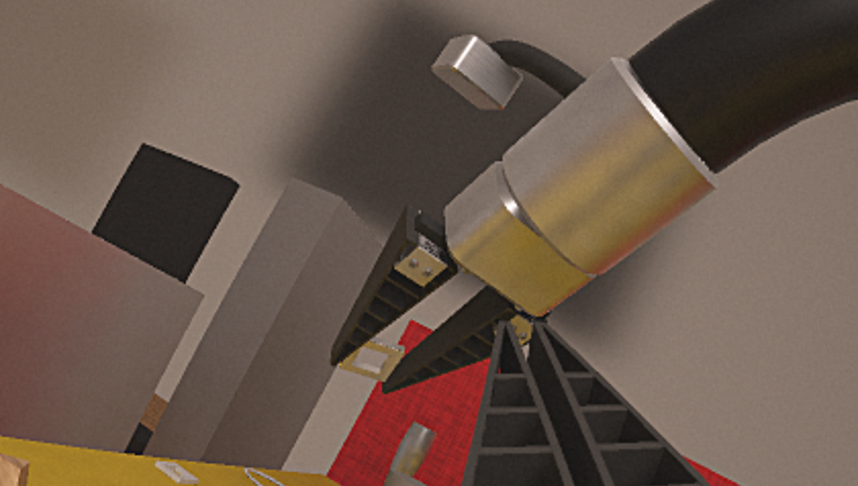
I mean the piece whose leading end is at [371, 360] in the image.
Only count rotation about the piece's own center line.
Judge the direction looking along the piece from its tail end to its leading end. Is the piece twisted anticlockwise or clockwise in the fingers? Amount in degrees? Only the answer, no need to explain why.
15° clockwise
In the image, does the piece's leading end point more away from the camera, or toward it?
toward
